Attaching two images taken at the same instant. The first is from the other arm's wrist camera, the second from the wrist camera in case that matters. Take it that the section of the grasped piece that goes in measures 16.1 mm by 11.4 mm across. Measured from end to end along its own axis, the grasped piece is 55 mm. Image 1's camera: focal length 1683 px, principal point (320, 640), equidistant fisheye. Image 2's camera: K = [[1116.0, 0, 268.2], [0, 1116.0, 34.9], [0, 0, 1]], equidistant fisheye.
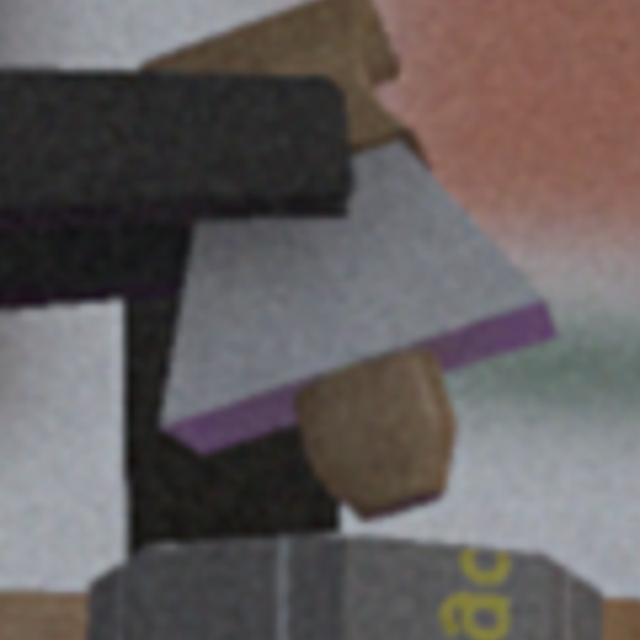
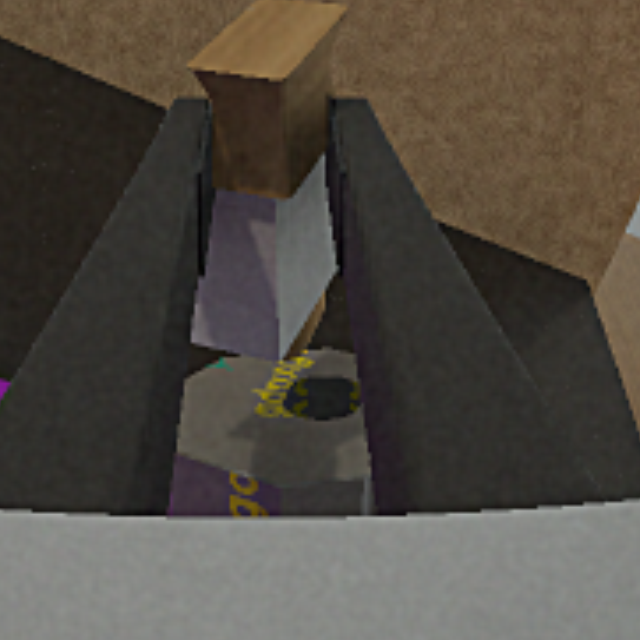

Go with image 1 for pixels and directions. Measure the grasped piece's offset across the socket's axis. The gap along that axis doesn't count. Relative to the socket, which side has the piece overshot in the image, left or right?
Right
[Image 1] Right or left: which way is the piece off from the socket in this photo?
It's off to the right.
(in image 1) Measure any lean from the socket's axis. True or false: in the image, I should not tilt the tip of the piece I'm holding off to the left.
False
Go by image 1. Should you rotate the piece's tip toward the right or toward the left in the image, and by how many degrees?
Toward the left, 16.6°
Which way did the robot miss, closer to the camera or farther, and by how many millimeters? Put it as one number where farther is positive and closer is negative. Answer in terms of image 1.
+6 mm
